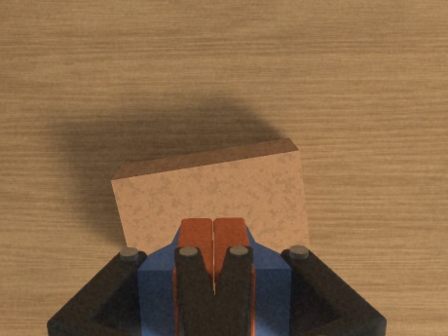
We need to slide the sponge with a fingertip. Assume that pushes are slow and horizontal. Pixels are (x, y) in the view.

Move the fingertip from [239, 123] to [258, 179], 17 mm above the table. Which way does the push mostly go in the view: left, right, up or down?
down

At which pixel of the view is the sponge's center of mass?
[213, 211]

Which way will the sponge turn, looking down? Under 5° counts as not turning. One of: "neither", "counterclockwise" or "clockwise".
clockwise
